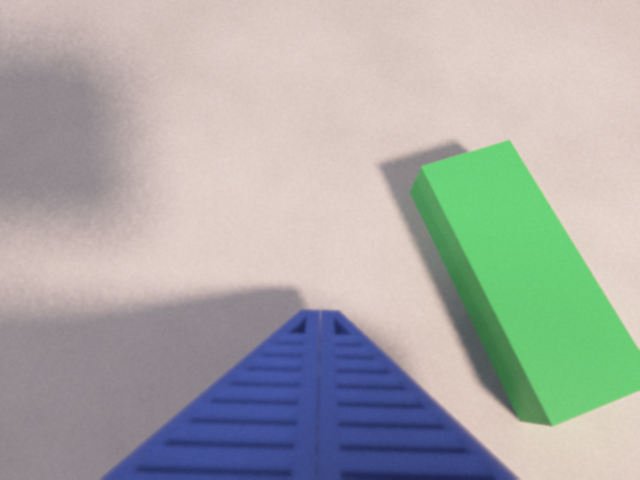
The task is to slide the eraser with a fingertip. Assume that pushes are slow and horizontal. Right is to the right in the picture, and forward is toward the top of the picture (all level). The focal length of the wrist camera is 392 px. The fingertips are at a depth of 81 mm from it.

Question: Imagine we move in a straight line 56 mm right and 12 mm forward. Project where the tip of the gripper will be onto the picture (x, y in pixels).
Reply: (576, 288)

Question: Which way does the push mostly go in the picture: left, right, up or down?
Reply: right

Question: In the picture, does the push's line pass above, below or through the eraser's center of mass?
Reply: Below it

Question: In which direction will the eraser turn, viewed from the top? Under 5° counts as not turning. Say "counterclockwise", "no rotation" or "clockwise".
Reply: counterclockwise

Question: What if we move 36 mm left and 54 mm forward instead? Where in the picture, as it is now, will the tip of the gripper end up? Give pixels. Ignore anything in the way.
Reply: (179, 128)

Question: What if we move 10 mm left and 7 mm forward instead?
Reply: (274, 311)
